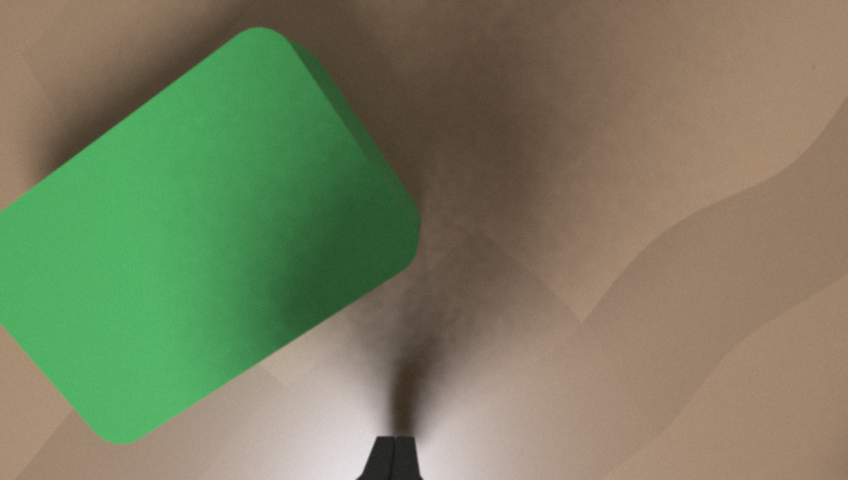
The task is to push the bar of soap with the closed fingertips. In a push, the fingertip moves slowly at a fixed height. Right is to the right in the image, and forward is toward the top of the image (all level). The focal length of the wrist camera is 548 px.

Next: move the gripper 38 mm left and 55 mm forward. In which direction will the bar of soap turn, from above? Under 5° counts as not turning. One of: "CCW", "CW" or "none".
none

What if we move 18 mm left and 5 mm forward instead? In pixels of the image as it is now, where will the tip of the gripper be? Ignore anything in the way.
[329, 448]
